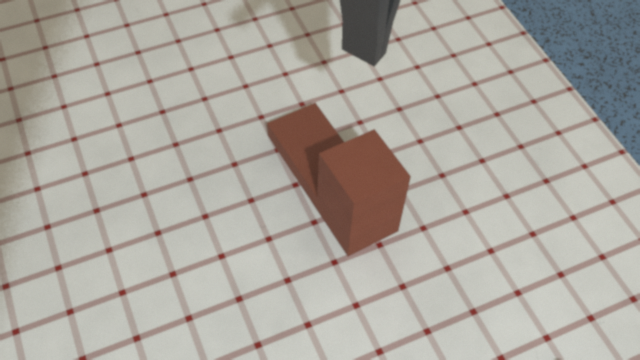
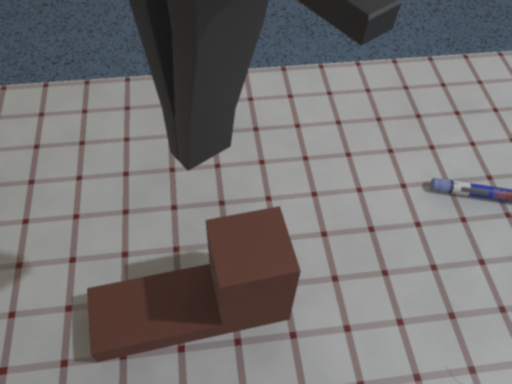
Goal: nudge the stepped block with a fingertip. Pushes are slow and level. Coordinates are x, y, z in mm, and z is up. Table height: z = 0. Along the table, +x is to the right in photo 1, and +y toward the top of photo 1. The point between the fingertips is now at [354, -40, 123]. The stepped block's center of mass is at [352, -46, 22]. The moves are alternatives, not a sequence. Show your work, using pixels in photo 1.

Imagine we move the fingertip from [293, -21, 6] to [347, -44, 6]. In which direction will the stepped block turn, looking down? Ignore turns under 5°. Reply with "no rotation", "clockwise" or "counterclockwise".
Center of mass: [346, 181]
Path: [249, 162] to [337, 193]
The line of the push goes through the center of mass.
The fingertip meets that side 52° from head-on, so it slides along it, and the force ends up left of the center of mass.
That turns it clockwise.
Answer: clockwise

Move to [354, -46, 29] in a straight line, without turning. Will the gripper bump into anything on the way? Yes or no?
Path of the gripper's tip: [363, 51] to [352, 175]
Height above the table: 123 mm to 29 mm
After 66 mm, a finger hits the stepped block at [364, 157].
Answer: Yes
